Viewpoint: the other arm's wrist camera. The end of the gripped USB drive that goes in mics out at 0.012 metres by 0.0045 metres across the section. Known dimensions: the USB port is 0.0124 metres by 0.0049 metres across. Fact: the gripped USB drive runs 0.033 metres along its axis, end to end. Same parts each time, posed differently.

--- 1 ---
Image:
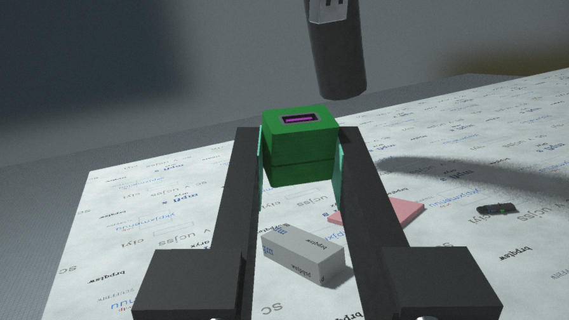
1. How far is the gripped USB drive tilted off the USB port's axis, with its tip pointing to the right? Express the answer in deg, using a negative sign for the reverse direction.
2.1
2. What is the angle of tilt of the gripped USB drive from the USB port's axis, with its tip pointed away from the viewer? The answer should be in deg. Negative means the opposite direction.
-5.8
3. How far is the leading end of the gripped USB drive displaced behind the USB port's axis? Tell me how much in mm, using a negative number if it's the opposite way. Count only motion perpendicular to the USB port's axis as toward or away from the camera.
1.7
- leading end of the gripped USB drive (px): (327, 20)

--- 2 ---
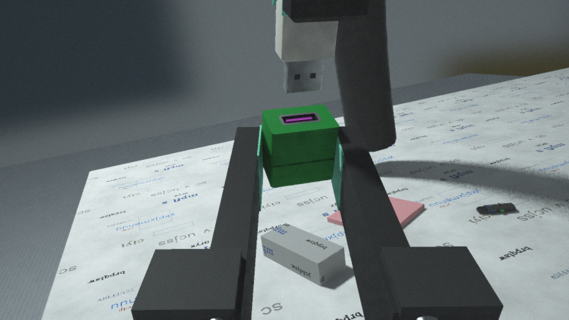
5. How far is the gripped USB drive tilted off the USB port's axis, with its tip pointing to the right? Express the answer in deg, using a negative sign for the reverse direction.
0.0
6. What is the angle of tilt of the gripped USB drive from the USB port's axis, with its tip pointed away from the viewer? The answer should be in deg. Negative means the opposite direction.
0.0
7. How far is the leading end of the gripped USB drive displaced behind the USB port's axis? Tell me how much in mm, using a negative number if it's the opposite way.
0.0
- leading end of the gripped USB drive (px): (301, 89)

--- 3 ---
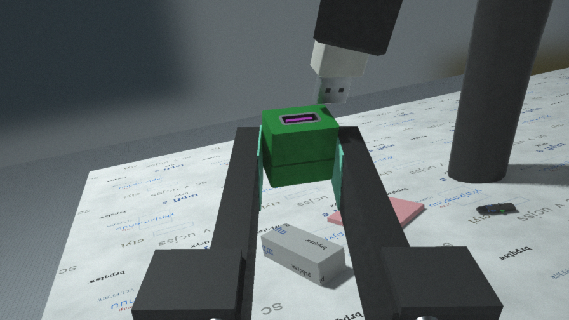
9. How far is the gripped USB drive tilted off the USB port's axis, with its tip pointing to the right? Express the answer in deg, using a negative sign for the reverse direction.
-6.6
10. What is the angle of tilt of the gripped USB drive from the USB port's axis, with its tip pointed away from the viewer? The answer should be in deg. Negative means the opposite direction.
1.4
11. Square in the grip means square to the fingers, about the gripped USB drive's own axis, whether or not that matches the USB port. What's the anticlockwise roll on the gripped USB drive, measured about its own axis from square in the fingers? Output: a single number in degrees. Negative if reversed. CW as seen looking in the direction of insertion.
28.9
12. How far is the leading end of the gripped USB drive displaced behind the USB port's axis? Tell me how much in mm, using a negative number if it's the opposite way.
11.6
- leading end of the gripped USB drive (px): (328, 100)
